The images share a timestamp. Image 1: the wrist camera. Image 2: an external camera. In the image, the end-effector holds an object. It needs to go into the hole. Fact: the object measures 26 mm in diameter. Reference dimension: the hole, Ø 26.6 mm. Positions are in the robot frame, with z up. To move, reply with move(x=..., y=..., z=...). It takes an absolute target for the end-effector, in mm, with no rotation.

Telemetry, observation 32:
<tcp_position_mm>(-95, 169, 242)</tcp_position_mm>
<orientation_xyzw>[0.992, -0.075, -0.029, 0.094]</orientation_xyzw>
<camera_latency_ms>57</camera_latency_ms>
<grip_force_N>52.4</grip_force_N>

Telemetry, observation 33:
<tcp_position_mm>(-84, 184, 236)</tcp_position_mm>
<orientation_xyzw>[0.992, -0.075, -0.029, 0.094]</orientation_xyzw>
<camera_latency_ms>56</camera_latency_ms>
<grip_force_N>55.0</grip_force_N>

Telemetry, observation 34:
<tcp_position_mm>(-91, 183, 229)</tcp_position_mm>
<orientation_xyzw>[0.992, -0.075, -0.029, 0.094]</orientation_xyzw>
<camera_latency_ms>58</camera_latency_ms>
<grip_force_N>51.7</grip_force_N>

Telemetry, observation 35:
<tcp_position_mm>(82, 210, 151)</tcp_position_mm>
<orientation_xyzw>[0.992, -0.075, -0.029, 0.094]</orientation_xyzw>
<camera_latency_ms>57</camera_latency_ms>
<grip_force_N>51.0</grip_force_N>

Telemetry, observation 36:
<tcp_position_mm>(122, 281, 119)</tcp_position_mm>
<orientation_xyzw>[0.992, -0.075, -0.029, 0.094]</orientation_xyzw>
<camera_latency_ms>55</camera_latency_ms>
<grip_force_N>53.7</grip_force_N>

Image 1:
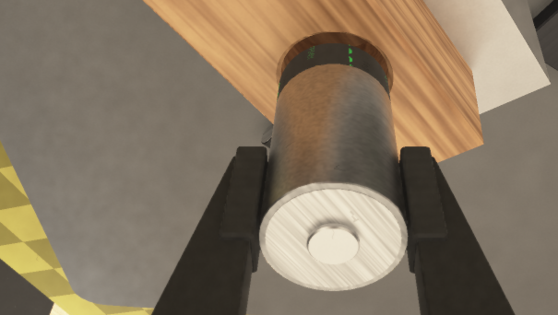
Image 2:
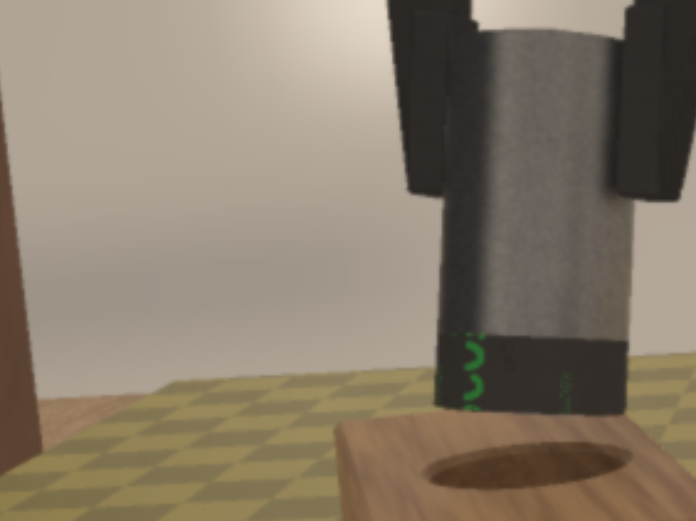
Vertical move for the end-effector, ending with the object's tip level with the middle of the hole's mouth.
move(x=122, y=281, z=112)
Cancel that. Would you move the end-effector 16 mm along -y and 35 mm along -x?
move(x=87, y=265, z=119)
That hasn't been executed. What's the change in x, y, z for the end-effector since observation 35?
(40, 71, -32)
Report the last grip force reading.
53.7 N
